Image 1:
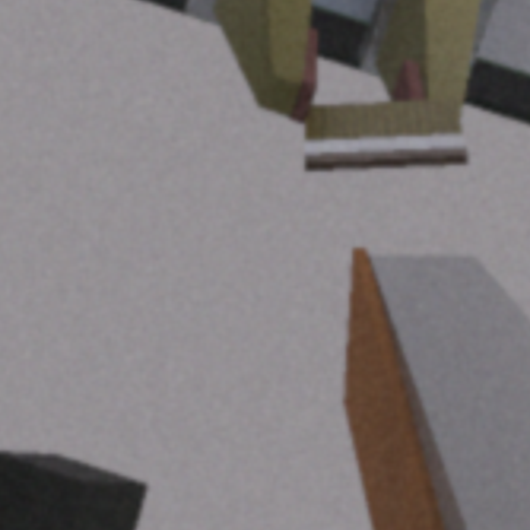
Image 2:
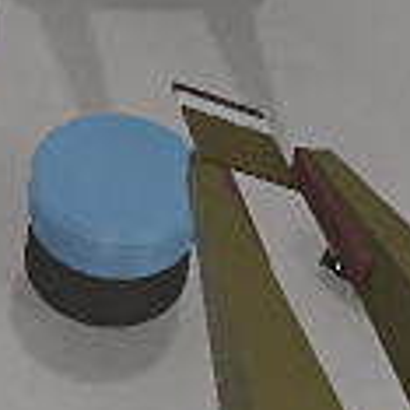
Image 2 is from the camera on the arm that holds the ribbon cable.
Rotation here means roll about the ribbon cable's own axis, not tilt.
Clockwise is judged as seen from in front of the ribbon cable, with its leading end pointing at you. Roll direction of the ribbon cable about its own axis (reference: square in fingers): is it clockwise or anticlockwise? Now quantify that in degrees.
anticlockwise, 21°

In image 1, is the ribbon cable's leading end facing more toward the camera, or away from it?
toward

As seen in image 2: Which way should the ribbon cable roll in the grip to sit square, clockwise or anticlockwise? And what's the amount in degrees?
anticlockwise, 21°

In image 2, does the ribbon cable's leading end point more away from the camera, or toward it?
away
